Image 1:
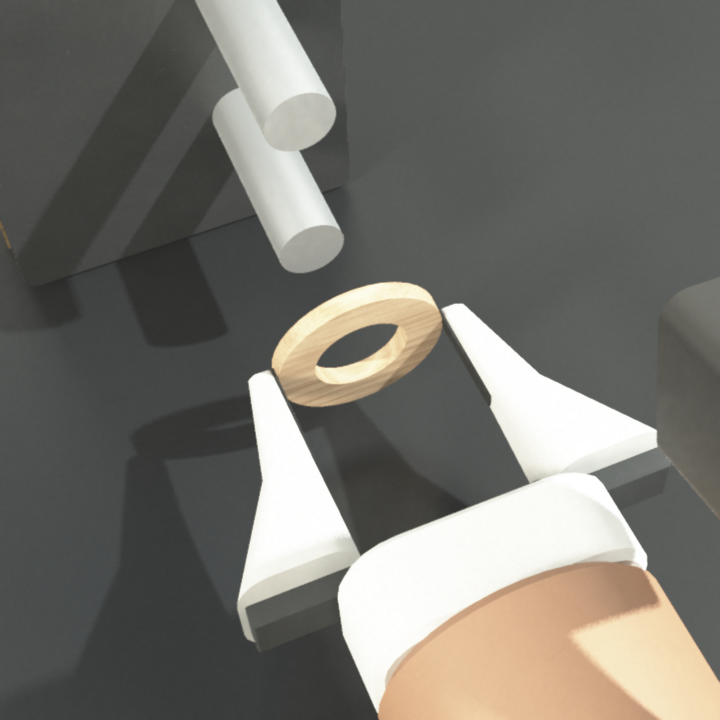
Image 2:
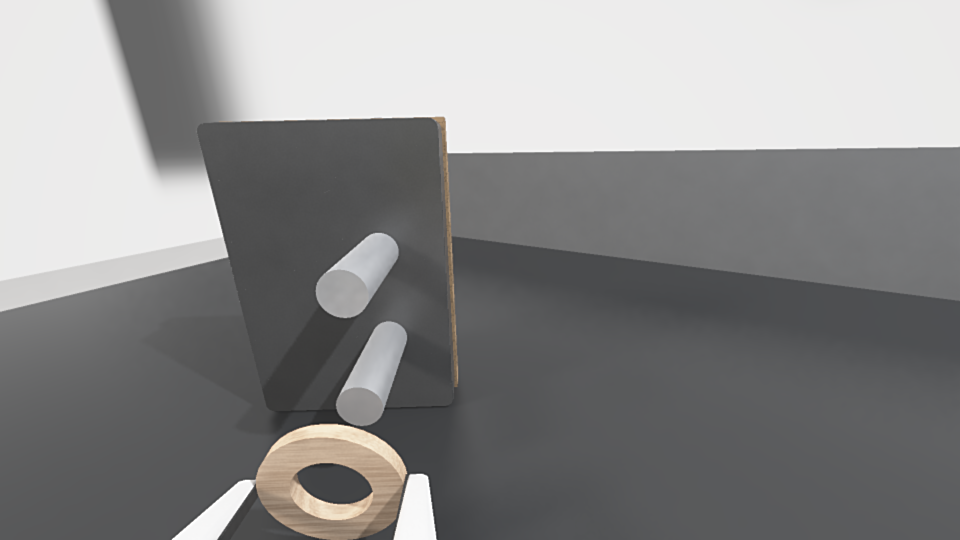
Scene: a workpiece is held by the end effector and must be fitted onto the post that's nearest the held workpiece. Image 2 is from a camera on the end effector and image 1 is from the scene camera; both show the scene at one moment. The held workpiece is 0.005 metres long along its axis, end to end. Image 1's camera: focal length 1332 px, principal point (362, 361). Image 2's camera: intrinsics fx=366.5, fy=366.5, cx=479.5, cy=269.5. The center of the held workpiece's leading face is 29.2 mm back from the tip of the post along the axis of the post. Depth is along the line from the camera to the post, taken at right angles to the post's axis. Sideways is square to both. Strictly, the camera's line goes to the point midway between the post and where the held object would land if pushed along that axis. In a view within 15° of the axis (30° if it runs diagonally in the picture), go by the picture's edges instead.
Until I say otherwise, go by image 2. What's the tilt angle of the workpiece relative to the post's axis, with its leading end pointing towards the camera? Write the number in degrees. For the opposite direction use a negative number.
3
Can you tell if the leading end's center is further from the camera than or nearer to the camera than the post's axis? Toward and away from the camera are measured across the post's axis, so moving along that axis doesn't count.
Further
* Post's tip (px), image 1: (312, 249)
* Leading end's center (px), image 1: (353, 338)
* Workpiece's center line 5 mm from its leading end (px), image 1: (360, 353)
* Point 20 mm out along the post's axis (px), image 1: (339, 302)
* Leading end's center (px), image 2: (337, 477)
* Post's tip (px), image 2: (359, 406)
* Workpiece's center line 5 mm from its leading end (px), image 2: (332, 491)
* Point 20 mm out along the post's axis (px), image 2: (343, 445)
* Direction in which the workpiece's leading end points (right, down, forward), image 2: [-0.02, -0.38, 0.93]
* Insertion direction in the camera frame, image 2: [-0.02, -0.32, 0.95]
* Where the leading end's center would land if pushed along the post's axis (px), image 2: (362, 416)
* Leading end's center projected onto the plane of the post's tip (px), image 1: (314, 259)
